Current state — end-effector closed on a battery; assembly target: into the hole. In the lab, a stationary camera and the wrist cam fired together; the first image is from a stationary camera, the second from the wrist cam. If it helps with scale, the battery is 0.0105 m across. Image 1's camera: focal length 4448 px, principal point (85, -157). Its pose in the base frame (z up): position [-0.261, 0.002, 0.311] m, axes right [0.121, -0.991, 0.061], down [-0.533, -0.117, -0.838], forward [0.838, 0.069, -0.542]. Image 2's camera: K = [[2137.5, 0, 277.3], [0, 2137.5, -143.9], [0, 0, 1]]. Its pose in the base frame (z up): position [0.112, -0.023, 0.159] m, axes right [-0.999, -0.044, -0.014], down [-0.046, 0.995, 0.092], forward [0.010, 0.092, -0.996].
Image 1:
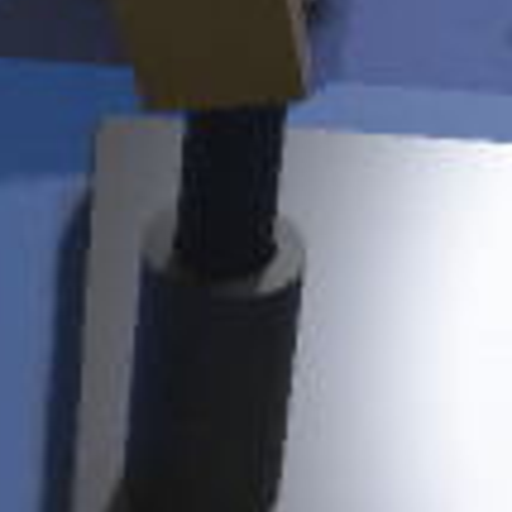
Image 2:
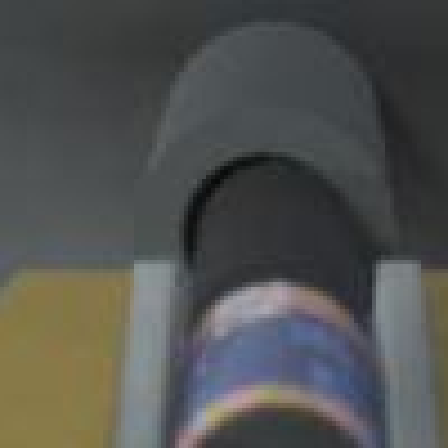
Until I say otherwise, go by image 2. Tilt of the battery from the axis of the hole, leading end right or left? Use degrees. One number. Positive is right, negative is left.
-1
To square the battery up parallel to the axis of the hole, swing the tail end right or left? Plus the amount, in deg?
Left, 1 deg
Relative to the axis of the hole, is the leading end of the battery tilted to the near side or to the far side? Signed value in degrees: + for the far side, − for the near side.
0
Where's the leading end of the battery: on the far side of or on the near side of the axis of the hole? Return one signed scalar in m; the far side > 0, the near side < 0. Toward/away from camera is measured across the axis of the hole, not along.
0.0001
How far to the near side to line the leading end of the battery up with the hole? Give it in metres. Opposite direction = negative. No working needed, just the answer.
0.0001
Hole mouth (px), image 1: (224, 245)
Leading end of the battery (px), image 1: (223, 248)
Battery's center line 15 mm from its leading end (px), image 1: (233, 136)
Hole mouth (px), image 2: (264, 235)
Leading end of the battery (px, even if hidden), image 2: (277, 238)
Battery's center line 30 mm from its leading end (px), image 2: (277, 396)
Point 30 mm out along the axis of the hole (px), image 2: (253, 389)
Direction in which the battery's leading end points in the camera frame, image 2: [0.00, -0.10, 1.00]
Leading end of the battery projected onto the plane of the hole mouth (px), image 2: (277, 237)
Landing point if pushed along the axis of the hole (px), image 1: (223, 250)
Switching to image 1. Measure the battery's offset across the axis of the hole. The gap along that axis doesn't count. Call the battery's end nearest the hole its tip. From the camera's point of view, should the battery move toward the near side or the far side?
Toward the far side.
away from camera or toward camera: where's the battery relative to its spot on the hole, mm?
toward camera, 0.9 mm
